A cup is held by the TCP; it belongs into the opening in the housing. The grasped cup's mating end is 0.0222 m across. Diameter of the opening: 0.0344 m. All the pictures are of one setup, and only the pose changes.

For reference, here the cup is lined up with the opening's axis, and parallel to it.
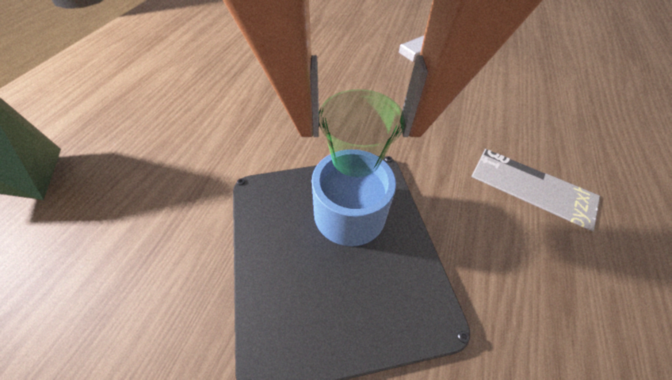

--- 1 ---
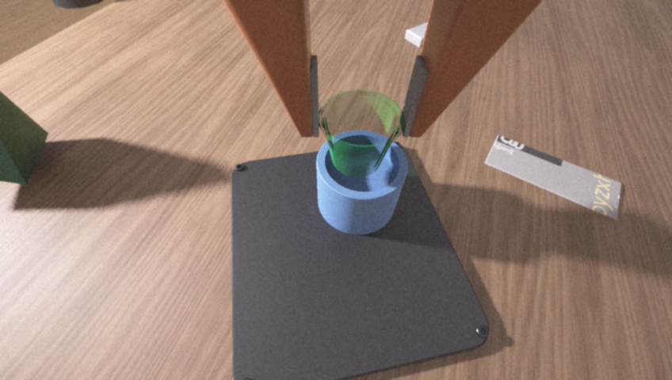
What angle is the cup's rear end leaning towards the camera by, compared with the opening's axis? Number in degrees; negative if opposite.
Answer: 0
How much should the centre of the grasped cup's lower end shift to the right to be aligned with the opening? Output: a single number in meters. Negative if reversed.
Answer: 0.0027
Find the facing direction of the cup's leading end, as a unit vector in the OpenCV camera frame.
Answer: [0.00, 0.59, 0.81]

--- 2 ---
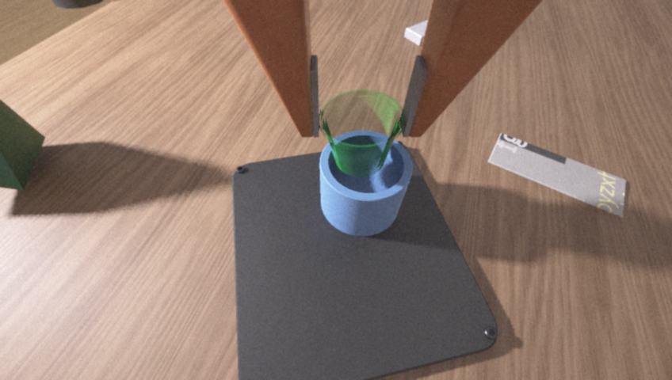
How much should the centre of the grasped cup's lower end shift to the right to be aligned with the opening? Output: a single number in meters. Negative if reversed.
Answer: 0.0029
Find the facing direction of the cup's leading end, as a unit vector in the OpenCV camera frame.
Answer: [0.07, 0.58, 0.81]

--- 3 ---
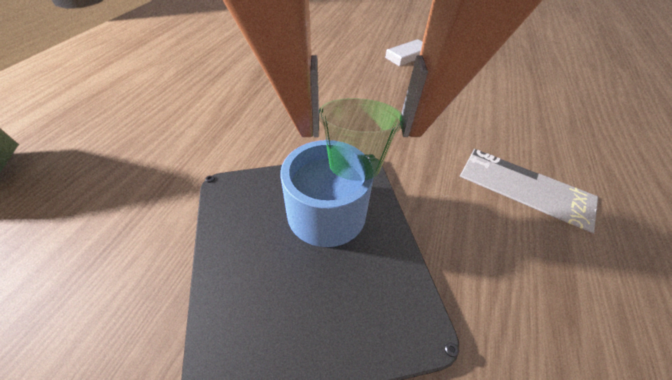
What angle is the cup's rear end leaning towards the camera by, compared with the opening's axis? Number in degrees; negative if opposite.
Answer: -13
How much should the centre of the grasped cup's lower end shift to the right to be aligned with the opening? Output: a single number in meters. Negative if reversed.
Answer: -0.0121
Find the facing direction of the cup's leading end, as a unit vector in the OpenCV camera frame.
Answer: [-0.05, 0.80, 0.60]

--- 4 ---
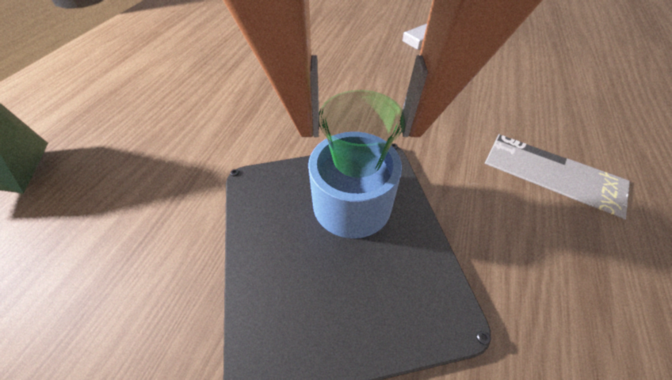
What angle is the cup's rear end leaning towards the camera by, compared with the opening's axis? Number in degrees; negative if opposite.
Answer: 0
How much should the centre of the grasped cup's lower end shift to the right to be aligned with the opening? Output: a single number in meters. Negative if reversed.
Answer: -0.0012
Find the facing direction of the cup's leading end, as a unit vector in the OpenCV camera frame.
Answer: [0.03, 0.60, 0.80]

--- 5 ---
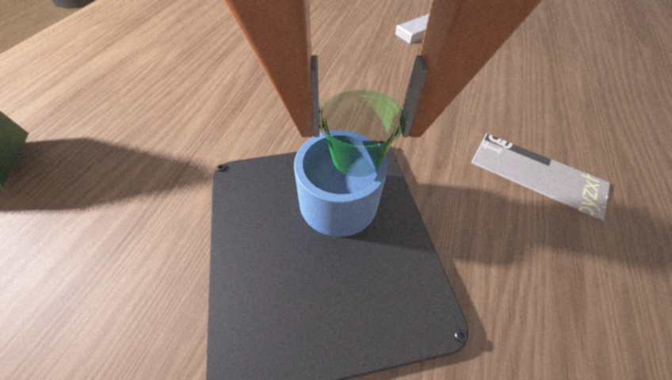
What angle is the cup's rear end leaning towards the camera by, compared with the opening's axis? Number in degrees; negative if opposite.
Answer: 0
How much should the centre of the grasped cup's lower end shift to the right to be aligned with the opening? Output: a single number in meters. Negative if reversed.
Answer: -0.0072
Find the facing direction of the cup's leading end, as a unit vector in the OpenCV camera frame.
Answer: [0.02, 0.58, 0.82]

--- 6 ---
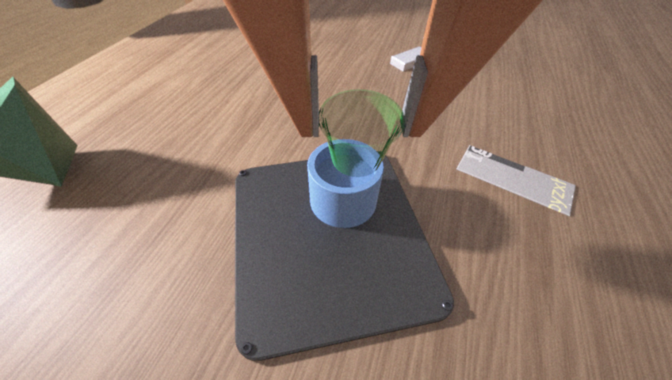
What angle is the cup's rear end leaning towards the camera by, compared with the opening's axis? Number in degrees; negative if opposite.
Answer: 4
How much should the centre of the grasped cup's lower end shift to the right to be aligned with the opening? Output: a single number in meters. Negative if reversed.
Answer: -0.0051
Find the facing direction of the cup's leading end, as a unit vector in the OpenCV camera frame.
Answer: [0.00, 0.59, 0.81]

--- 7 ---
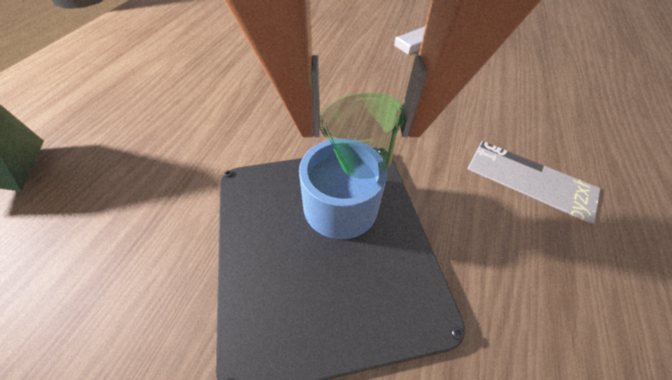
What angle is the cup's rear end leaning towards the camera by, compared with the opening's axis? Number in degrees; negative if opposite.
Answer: -5
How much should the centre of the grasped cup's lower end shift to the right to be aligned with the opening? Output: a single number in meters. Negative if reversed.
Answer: -0.0101
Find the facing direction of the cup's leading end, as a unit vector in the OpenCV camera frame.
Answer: [0.18, 0.67, 0.72]
